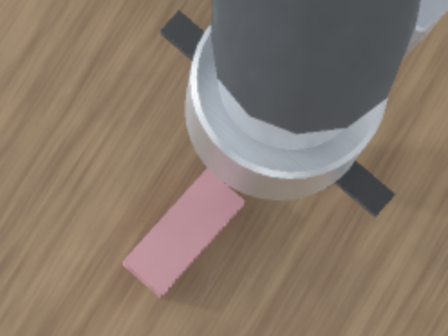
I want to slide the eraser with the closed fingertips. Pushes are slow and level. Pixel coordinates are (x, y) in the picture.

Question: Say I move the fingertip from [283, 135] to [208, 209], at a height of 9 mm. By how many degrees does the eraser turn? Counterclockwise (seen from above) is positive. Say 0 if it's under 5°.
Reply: 0
